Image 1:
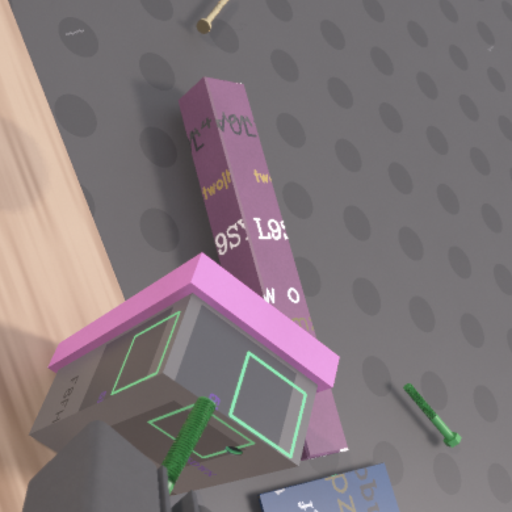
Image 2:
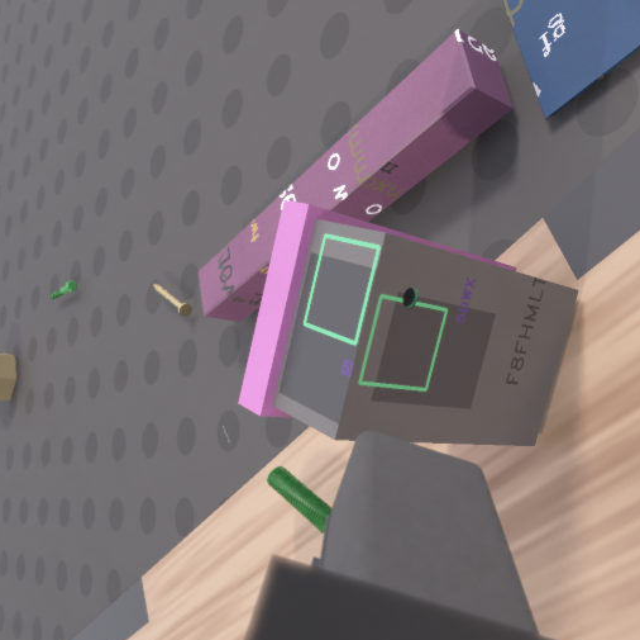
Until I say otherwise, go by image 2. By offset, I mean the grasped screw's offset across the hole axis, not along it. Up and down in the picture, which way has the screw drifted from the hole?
Down

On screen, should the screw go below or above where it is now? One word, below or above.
above

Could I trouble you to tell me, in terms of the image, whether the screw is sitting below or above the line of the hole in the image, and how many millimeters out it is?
Below, 30.8 mm

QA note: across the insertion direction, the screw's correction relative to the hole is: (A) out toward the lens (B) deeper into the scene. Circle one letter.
B

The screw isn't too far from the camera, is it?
No, it isn't.

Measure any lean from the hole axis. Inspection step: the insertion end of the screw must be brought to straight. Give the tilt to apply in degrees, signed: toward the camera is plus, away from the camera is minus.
-6.2°

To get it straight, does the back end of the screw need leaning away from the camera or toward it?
Toward the camera

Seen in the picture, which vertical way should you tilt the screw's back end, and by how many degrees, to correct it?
Up, 6.9°
